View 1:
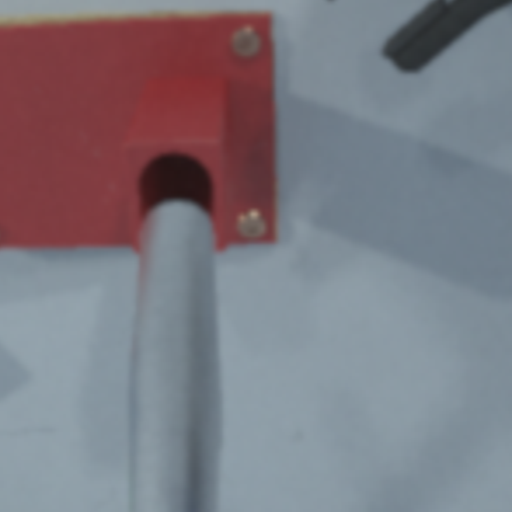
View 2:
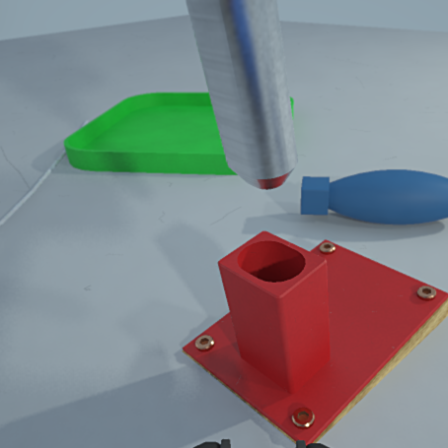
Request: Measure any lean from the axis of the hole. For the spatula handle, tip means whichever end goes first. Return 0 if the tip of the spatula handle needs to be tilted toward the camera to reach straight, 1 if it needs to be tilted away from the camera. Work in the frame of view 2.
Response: 0
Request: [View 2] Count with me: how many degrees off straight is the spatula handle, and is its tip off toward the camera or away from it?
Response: 3 degrees, away from the camera.
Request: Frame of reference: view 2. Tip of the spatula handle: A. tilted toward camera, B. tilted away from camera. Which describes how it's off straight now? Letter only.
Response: B
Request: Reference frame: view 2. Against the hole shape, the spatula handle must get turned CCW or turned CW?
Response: CCW
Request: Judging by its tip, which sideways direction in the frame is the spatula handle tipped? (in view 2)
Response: Right
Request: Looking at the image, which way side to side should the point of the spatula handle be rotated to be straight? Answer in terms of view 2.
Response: Left
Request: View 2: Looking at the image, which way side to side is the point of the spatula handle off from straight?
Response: Right
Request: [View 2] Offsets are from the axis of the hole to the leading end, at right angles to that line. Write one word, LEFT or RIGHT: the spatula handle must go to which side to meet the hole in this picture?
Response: LEFT
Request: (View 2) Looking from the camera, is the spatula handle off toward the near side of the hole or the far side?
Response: Near side
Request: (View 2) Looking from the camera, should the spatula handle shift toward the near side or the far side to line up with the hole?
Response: Far side
